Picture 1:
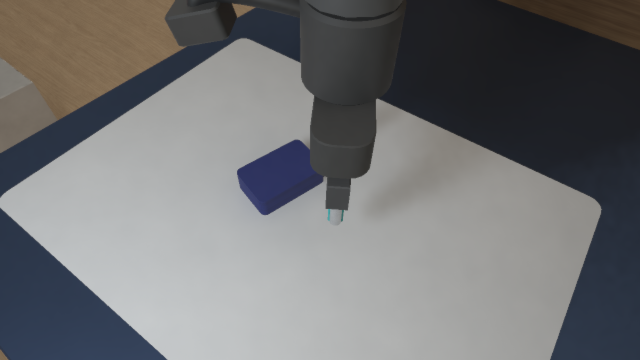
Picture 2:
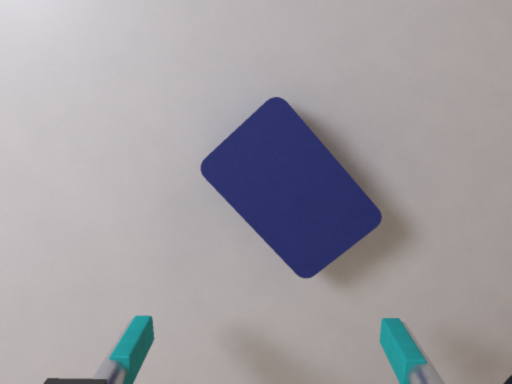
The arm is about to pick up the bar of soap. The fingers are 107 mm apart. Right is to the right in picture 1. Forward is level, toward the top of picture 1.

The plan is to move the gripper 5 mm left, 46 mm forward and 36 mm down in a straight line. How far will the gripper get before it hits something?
All the way
